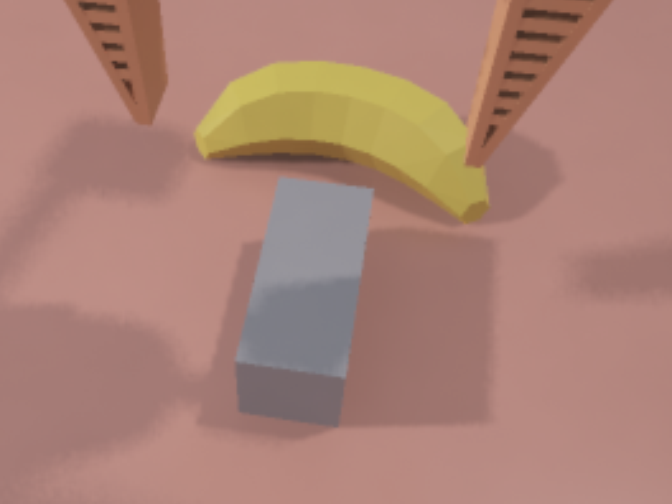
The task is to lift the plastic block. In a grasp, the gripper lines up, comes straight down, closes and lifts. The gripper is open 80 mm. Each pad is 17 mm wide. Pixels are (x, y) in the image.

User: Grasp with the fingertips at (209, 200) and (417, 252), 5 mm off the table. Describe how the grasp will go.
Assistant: It's held firmly, and lifts cleanly.
